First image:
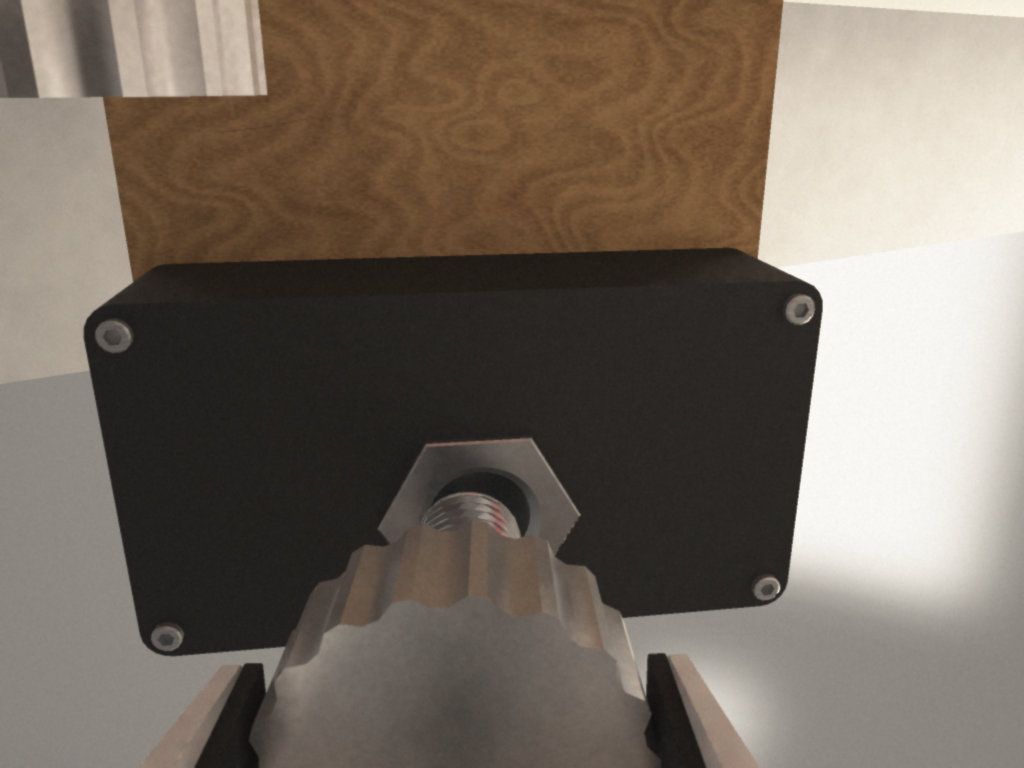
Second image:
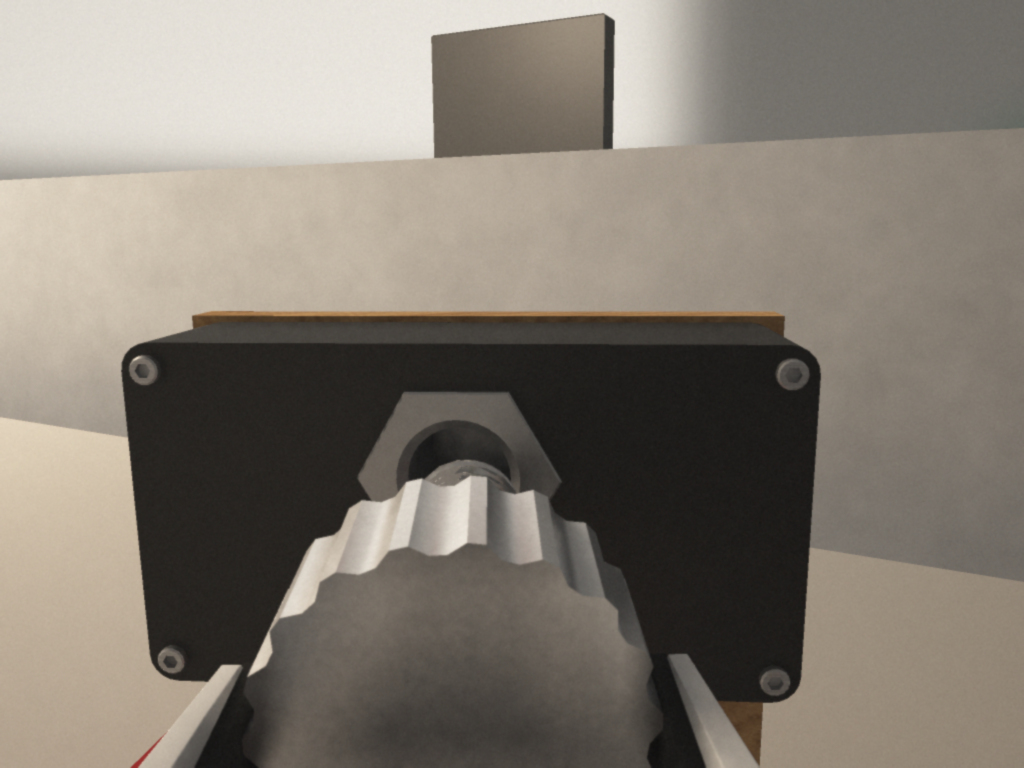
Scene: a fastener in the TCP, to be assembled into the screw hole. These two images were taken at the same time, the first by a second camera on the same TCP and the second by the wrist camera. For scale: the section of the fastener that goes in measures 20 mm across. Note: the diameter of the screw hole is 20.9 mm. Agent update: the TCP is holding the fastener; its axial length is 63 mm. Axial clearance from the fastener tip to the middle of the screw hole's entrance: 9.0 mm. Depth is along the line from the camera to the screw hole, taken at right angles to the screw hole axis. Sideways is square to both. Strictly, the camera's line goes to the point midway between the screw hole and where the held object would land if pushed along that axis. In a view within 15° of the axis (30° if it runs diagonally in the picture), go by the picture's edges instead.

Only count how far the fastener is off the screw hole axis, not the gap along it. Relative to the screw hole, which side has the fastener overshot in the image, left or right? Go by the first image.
Left
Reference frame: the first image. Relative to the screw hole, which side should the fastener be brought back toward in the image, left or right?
Right
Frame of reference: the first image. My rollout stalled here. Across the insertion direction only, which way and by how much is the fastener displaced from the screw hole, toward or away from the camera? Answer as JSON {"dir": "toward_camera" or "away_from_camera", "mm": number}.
{"dir": "toward_camera", "mm": 2.6}
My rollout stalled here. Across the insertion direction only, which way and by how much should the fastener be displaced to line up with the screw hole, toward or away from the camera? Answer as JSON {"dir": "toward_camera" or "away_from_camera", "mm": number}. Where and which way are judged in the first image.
{"dir": "away_from_camera", "mm": 2.6}
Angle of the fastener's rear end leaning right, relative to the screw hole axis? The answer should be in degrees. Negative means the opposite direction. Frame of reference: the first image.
-5
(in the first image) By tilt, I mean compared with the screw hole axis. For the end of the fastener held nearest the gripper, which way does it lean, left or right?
left
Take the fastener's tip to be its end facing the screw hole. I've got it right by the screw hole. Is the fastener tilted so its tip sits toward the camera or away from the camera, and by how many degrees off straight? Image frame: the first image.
Tip away from the camera, 5°
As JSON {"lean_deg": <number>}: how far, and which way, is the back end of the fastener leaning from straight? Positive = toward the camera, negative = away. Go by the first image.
{"lean_deg": 5}
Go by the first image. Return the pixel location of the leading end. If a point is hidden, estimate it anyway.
x=468, y=537
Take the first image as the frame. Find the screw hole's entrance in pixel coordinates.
x=480, y=523
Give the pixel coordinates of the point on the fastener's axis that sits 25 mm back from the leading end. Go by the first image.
x=464, y=606
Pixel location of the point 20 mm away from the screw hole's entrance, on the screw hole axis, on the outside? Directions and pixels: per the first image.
x=491, y=578
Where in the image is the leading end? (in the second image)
x=467, y=506
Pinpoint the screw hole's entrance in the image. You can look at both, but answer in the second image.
x=457, y=480
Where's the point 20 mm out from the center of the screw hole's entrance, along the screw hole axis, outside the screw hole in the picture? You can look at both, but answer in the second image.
x=441, y=515
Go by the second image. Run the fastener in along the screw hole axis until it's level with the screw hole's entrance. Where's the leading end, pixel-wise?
x=473, y=491
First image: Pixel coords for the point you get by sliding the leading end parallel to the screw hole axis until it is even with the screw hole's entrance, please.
x=464, y=514
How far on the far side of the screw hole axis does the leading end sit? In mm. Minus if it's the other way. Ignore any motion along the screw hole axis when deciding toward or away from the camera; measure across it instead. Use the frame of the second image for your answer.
+0.8
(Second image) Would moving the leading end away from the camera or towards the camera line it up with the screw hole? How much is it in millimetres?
0.8 mm towards
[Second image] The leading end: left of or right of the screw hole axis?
right
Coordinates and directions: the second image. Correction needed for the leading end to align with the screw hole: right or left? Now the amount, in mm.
3.8 mm left
